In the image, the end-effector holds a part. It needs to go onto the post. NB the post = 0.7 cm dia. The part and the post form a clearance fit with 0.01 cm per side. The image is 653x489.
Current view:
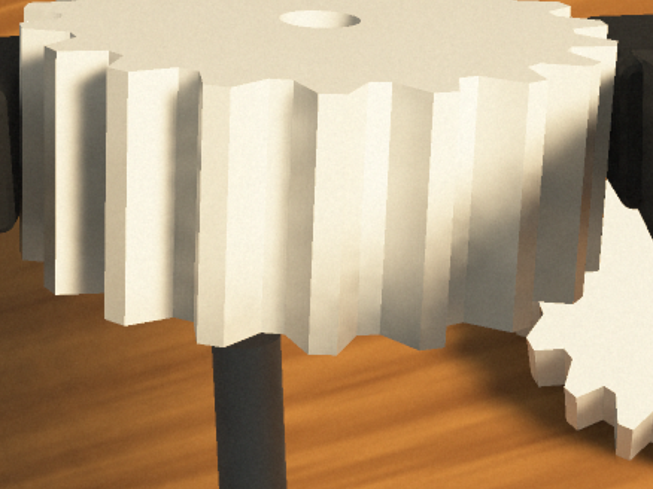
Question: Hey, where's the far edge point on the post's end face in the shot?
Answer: (246, 321)

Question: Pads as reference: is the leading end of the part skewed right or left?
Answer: Left

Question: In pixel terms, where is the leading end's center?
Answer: (311, 236)

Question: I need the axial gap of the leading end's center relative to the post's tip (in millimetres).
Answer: 15 mm

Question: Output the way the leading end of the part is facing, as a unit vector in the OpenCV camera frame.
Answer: [-0.04, 0.98, 0.21]

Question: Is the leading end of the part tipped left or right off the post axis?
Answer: Left

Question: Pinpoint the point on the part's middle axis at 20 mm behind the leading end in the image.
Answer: (319, 21)

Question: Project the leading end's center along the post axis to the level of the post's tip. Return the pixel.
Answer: (316, 386)

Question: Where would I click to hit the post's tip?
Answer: (245, 334)

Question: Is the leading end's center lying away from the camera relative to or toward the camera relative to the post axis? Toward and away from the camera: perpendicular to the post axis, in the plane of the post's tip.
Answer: Toward

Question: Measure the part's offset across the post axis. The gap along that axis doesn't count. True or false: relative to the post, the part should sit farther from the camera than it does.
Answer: True
